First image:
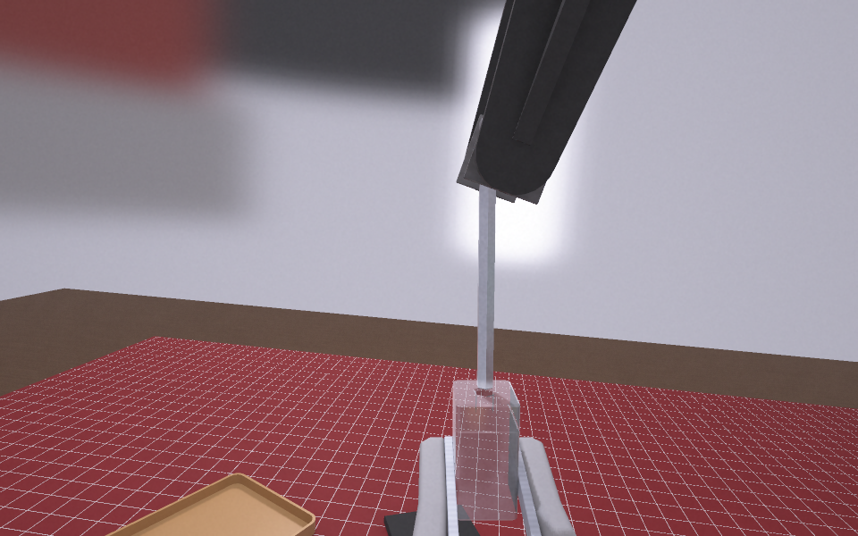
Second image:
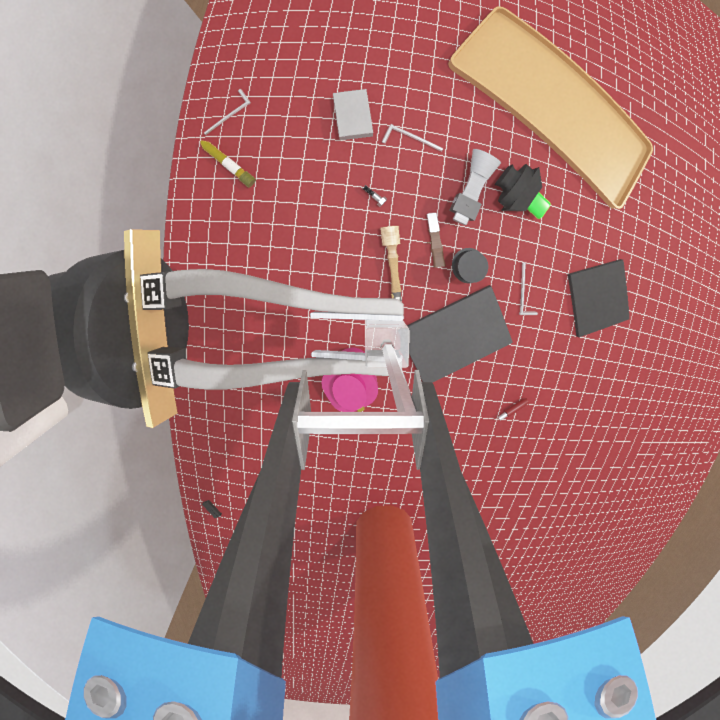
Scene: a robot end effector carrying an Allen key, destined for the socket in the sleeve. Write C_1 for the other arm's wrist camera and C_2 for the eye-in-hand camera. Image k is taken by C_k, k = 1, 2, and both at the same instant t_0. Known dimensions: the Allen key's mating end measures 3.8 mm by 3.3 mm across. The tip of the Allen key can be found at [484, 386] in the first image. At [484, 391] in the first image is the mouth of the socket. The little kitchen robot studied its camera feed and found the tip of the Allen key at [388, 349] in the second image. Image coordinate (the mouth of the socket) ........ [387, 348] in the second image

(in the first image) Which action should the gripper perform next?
It's lined up and straight, so guide it straight in.
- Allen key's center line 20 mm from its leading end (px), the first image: [486, 295]
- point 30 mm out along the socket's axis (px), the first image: [487, 253]
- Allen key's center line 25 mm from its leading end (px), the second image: [395, 372]
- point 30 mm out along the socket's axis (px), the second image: [396, 377]
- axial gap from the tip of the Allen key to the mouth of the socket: 1.0 mm
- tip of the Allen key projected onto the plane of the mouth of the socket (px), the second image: [387, 348]
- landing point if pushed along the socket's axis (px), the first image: [484, 391]
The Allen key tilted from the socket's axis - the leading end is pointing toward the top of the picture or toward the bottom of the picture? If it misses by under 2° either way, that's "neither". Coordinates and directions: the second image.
neither
